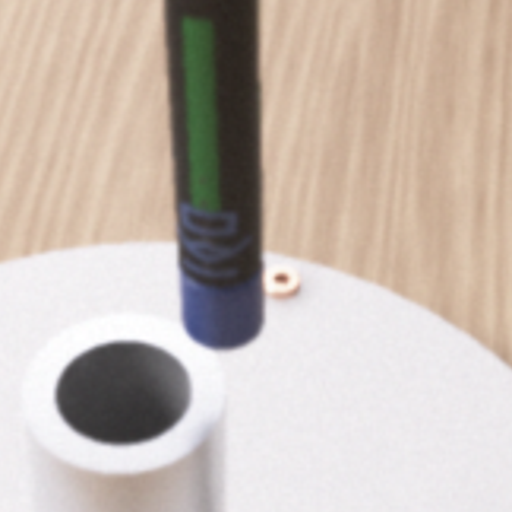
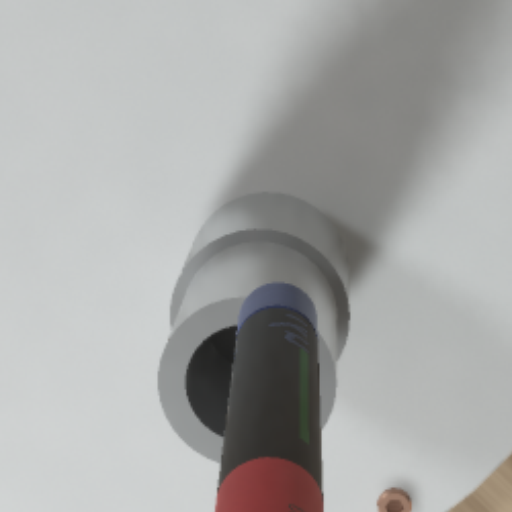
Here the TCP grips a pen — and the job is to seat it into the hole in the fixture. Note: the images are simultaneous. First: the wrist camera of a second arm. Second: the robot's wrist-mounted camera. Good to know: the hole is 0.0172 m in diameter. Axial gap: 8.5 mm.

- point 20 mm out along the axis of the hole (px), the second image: [237, 430]
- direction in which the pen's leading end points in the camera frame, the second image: [0.03, -0.40, 0.92]
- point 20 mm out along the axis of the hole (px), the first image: [117, 276]
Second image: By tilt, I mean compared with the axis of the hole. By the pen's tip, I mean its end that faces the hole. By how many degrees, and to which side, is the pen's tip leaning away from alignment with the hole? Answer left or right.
2 degrees, left
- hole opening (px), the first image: [123, 391]
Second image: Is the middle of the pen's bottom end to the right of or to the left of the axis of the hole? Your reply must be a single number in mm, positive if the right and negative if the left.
2.7
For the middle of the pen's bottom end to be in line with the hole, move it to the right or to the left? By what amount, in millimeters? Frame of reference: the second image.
left, 2.7 mm
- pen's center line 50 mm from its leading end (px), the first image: [211, 13]
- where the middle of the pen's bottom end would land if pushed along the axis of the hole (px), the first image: [223, 371]
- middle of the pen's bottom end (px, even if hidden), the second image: [278, 318]
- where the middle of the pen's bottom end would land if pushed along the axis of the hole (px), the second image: [280, 302]
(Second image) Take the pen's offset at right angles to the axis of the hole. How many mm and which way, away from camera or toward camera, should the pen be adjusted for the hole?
12.4 mm away from the camera.
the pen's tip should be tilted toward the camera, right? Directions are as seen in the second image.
no
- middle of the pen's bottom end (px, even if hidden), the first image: [223, 323]
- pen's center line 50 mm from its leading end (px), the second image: [271, 463]
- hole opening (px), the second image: [246, 384]
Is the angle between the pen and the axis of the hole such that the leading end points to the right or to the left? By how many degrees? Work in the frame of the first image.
right, 1°
